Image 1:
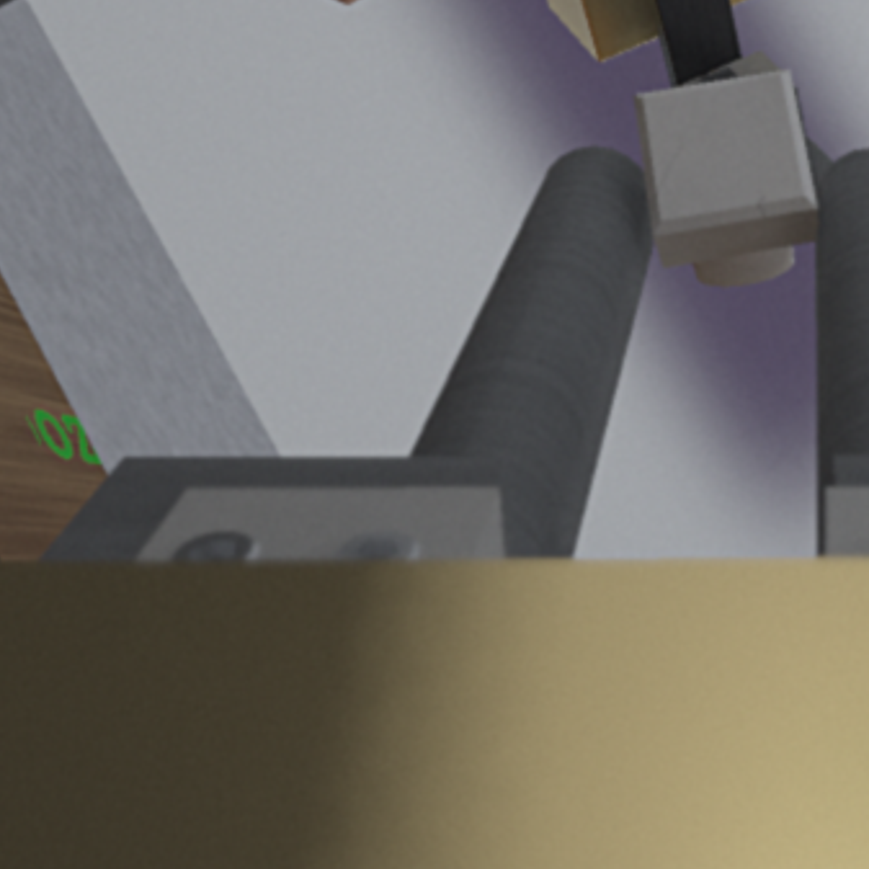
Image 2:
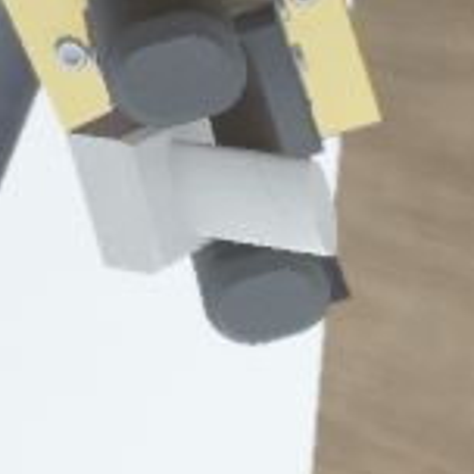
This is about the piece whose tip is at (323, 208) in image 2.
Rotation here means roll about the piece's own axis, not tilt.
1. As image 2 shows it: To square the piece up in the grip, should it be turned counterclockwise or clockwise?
Counterclockwise

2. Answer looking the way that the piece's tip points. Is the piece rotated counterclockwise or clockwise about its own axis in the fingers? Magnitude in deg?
Counterclockwise, 10.2°

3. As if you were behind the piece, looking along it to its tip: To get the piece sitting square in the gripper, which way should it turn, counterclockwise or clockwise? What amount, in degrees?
Clockwise, 10.2°

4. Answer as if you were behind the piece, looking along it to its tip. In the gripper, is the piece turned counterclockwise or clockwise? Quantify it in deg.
Counterclockwise, 10.2°

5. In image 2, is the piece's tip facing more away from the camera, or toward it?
Toward

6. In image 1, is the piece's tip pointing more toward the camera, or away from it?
Away
